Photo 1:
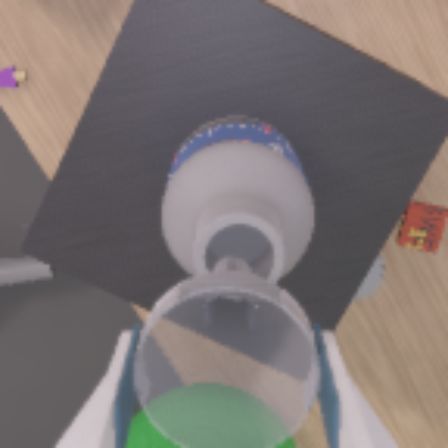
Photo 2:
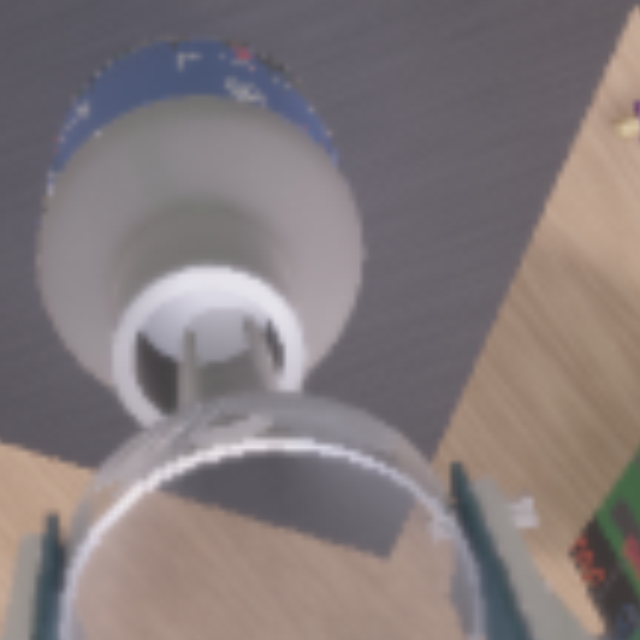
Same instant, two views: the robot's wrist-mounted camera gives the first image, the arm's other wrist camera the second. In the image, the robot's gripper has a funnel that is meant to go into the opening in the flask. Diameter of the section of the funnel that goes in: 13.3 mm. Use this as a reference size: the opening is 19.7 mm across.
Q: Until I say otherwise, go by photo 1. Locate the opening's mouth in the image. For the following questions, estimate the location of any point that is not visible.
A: (239, 257)
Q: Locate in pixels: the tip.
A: (231, 274)
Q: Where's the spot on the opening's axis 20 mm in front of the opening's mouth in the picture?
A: (240, 282)
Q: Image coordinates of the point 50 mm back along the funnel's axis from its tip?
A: (228, 346)
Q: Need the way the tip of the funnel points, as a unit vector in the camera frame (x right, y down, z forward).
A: [0.02, -0.26, 0.96]
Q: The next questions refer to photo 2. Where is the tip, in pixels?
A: (222, 345)
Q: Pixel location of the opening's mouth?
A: (208, 359)
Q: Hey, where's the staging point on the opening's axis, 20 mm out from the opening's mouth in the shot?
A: (213, 423)
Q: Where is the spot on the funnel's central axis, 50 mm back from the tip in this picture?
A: (257, 545)
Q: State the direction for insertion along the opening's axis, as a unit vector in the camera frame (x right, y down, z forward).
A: [0.03, -0.37, 0.93]
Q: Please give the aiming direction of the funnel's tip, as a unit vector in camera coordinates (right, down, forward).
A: [0.01, -0.39, 0.92]
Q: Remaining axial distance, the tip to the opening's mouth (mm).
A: 4.5 mm
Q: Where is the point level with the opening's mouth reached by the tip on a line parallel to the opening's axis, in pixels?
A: (221, 332)
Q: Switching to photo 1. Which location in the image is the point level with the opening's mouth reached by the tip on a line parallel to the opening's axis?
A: (231, 269)
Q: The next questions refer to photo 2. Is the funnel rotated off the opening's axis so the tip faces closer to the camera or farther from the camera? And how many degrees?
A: Closer, 2°
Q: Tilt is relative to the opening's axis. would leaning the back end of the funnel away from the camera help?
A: no
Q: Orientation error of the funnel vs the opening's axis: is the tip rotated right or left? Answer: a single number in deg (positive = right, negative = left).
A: -1
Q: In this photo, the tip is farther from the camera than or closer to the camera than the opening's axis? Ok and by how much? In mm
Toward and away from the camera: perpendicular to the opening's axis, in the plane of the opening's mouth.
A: Closer, 3.5 mm
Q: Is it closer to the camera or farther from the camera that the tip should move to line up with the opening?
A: Farther
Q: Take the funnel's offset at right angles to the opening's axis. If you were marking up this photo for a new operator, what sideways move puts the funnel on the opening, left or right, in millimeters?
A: Left, 2.0 mm
